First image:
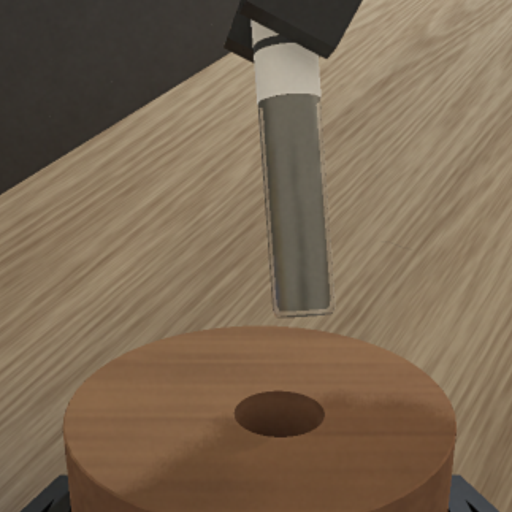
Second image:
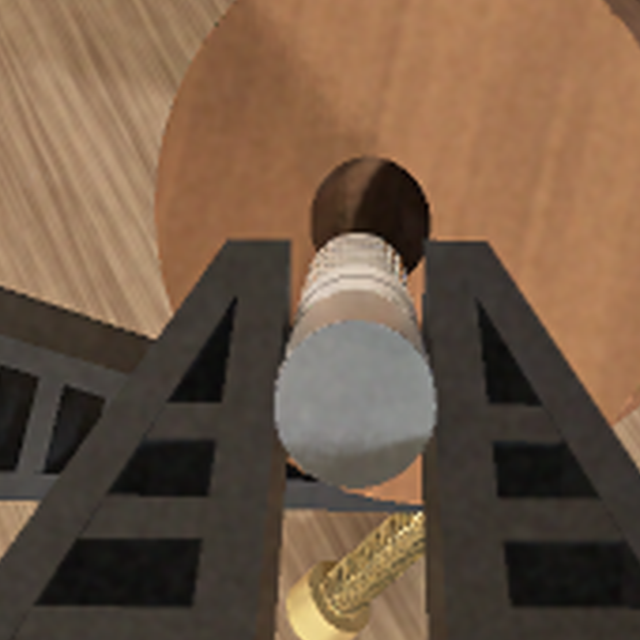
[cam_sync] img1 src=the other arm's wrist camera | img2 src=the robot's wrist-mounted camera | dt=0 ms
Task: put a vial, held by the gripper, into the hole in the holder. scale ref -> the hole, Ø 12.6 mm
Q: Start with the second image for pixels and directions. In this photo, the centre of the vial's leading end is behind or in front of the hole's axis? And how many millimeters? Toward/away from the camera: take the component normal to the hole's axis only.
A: in front, 2.6 mm
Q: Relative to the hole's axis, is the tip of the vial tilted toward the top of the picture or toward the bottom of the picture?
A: up
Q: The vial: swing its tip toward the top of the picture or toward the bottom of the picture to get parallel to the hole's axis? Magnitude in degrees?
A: down, 5.1°
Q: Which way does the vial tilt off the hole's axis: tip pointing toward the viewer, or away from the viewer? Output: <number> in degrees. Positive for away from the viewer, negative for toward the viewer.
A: 20.1
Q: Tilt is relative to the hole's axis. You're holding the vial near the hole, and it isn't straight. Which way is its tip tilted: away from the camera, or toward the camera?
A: away
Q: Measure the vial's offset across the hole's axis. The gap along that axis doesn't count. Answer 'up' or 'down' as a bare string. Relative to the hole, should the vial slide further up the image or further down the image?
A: up
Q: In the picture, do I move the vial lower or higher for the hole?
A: Move it higher in the picture.
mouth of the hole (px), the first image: (279, 412)
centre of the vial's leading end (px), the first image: (304, 315)
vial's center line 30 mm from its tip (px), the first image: (289, 99)
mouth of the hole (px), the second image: (369, 222)
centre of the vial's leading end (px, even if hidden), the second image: (357, 283)
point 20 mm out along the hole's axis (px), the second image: (288, 235)
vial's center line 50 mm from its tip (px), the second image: (355, 375)
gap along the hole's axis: 12.7 mm
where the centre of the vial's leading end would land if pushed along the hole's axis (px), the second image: (404, 271)
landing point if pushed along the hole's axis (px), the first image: (302, 396)
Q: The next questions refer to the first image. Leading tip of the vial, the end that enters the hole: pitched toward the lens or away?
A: Toward the lens
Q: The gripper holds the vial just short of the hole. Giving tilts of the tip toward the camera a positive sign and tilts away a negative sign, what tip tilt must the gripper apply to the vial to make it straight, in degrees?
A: -20.1°
